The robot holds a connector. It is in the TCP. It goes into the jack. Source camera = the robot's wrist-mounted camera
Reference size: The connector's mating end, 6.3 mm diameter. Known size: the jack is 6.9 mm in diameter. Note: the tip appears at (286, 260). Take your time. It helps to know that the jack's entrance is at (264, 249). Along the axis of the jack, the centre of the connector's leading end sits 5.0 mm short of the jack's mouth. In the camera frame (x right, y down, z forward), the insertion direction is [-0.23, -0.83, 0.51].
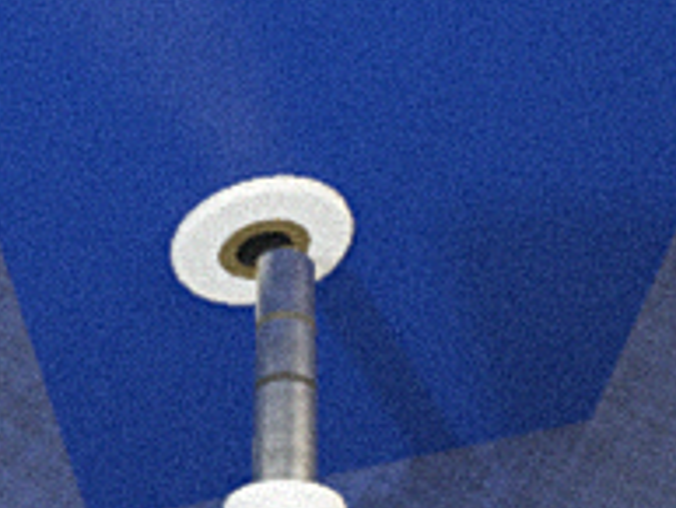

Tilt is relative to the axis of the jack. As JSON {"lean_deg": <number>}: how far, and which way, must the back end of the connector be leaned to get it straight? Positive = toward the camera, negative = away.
{"lean_deg": -3}

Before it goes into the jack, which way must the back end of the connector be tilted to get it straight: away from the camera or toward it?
The back end must be tilted 3° away from the camera.

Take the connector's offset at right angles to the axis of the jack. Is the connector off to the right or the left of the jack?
It's off to the right.

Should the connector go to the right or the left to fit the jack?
It should go to the left.

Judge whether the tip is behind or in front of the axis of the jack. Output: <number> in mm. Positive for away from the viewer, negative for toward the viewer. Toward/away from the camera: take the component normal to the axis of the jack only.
-3.8

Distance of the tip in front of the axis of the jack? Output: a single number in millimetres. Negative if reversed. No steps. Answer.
3.8

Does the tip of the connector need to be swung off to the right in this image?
No.

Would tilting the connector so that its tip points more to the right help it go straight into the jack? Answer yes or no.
no
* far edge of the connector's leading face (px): (289, 272)
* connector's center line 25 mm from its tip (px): (285, 462)
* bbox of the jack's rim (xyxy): [235, 230, 293, 268]
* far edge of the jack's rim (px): (269, 266)
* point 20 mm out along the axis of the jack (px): (306, 397)
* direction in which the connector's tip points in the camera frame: [0.00, -0.85, 0.53]
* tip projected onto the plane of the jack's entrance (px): (275, 225)
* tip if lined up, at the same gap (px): (274, 284)
